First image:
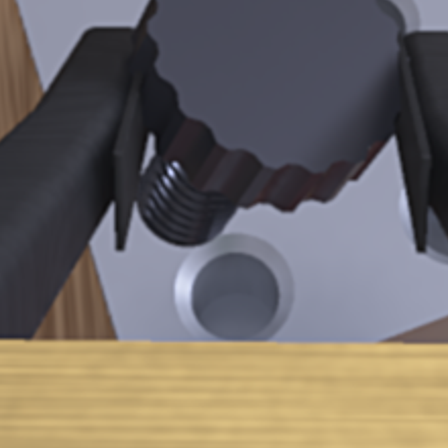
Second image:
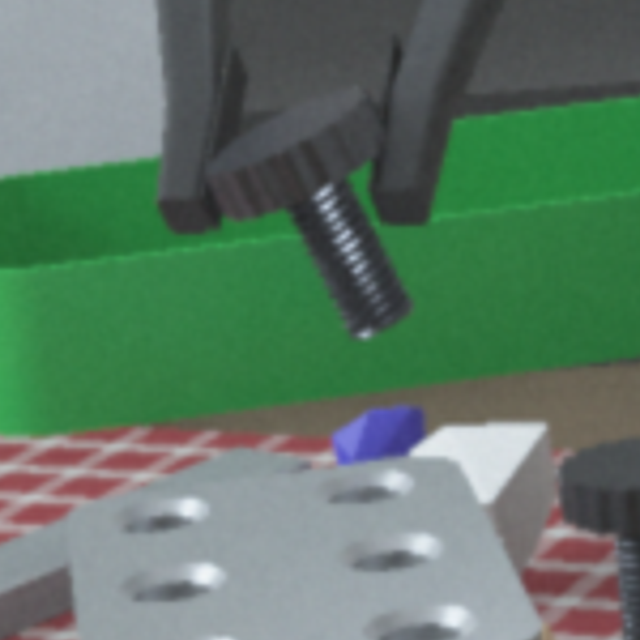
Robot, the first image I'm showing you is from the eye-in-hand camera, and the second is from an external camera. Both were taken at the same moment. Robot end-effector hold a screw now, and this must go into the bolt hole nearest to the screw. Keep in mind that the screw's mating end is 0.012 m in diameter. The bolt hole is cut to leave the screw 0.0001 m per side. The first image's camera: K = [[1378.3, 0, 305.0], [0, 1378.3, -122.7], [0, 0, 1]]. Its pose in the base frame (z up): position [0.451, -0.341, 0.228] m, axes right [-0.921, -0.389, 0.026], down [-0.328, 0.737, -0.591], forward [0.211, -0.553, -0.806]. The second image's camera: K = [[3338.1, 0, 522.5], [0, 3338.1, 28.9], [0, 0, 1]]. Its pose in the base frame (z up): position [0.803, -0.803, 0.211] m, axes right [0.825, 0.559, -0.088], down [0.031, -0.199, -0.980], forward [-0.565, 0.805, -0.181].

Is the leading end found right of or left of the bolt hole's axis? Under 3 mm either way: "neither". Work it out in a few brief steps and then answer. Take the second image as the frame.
Leading end at (382, 321), bolt hole at (364, 487)
Gap along the axis ≈ 27.7 mm
Pushed straight in, it lands at (399, 487)
Its miss has a component of 34.8 px right
Scale that way ≈ 6.23 px/mm
Offset = 34.8 / 6.23 = 5.6 mm
So: right
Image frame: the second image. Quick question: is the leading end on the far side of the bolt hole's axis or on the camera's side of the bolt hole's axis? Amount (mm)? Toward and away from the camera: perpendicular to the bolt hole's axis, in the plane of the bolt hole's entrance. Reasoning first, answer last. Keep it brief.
The second image: leading end at (382, 321), bolt hole at (364, 487)
The first image: leading end at (181, 203), bolt hole at (234, 290)
Let g be the gap along the axis, d the offset away from the second image's camera, and s the offset to the right in the second image
s ≈ 5.6 mm
In the second image it looks 25.6 mm out along the axis: 0.95 g + 0.31 d = 25.6
In the first image it looks 10.3 mm out along the axis: 0.34 g - 0.92 d - 0.18 s = 10.3
Solving: g = 27.6 mm, d = -2.1 mm
So: camera's side, 2.1 mm
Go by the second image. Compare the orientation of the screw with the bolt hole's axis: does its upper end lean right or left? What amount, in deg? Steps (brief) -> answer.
Leading end at (382, 321)
30 mm back along its center line: (298, 157)
If it were straight, that would be at (364, 138)
The difference has a component of 67.1 px left
At about 6.37 px/mm, that's 67.1 / 6.37 = 10.5 mm
Its upper end leans asin(10.5 / 30) = 20° that way, so its leading end points right
So: left, 20 deg
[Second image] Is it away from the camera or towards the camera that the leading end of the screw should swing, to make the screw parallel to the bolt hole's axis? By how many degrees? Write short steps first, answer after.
If it were straight, the screw would be seen about 75° from end-on
It's seen about 75° from end-on
Its upper end leans 75 - 75 = 0°
So: 0 deg
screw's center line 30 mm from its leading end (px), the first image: (267, 70)
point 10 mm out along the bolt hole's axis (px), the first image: (233, 263)
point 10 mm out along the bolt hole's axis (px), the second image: (358, 427)
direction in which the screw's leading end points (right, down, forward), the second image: [0.43, 0.88, 0.19]
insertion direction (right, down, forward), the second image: [0.09, 0.98, 0.18]
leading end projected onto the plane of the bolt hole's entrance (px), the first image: (190, 285)
